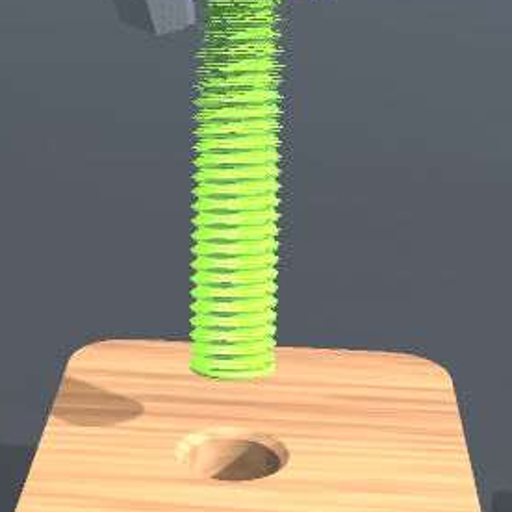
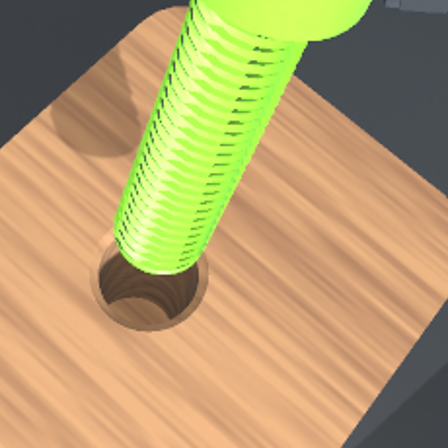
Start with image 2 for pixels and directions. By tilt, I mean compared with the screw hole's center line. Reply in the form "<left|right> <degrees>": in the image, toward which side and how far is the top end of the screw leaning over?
right 4

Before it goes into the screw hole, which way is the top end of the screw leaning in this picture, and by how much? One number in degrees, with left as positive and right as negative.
-4°

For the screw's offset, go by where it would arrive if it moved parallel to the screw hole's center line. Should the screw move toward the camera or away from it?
toward

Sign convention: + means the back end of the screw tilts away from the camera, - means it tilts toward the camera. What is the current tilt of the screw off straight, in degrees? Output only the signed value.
+11

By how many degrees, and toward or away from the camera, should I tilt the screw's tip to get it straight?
11 degrees, away from the camera.
